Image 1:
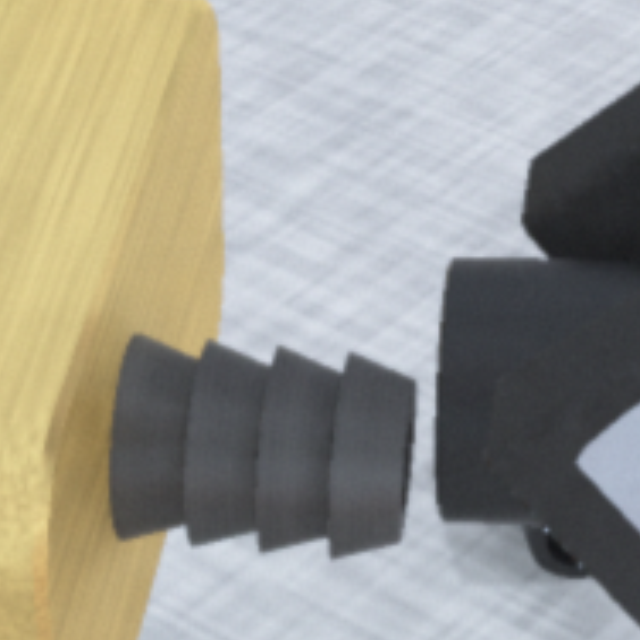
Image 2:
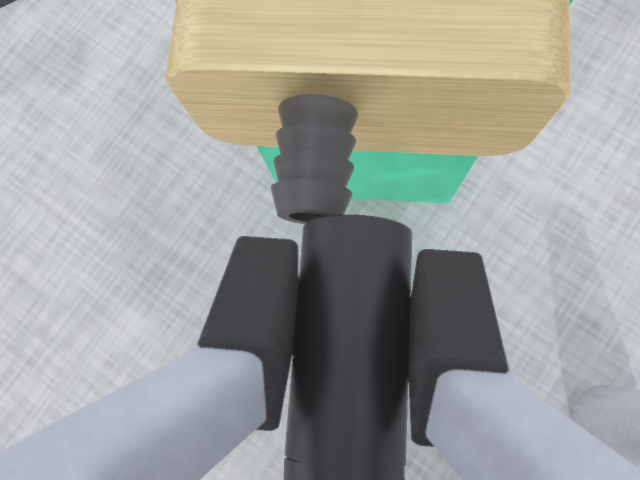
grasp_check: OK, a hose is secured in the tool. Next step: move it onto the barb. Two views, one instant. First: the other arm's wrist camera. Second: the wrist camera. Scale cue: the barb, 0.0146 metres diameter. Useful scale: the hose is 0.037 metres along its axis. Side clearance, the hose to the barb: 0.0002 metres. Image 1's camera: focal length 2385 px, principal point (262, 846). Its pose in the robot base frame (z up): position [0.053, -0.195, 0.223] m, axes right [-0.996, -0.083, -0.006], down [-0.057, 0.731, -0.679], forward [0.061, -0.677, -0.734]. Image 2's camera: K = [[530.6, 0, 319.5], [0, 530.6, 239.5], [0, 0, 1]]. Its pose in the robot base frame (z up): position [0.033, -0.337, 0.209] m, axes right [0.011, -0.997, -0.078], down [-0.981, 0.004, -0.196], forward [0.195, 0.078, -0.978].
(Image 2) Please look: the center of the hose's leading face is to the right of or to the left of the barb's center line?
right

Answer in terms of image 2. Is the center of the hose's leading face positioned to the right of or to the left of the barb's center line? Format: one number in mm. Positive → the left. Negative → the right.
-9

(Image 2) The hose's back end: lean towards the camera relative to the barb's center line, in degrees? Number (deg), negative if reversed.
4

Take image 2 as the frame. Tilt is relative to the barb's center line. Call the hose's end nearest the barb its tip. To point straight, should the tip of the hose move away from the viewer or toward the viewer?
toward

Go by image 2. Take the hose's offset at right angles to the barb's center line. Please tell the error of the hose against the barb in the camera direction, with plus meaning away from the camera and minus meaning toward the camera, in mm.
-1 mm

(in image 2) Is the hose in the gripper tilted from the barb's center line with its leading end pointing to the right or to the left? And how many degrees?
0°

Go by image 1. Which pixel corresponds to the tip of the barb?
(407, 462)

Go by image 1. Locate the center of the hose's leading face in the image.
(445, 390)

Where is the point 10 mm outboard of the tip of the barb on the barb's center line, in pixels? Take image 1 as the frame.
(551, 474)

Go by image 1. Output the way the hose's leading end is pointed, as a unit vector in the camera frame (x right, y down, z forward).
[-0.99, -0.05, 0.14]

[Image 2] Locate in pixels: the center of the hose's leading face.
(357, 230)

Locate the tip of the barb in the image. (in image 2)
(309, 217)

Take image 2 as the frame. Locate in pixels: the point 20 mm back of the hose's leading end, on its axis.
(350, 347)

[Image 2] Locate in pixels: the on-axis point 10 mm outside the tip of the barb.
(304, 273)

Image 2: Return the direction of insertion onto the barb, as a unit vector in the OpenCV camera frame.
[0.08, -0.98, 0.19]

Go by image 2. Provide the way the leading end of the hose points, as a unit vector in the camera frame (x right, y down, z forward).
[0.07, -0.97, 0.25]

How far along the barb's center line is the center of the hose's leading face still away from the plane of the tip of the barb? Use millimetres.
2 mm

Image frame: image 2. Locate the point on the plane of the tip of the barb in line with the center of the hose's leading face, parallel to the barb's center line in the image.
(357, 220)

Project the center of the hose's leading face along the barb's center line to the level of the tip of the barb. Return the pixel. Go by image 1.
(420, 388)

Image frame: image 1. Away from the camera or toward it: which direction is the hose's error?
Away from the camera.

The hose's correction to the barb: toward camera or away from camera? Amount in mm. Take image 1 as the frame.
Toward camera, 7 mm.
